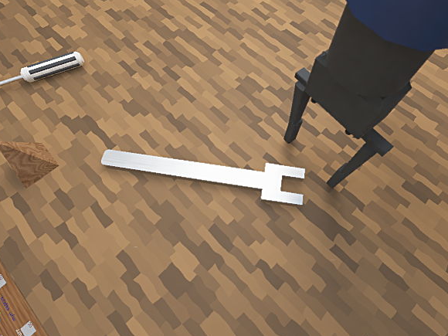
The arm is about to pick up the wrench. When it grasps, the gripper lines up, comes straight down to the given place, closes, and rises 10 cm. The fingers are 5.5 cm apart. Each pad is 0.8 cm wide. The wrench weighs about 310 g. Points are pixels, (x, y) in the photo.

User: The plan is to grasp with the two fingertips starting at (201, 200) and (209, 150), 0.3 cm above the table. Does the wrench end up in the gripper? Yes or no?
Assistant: Yes
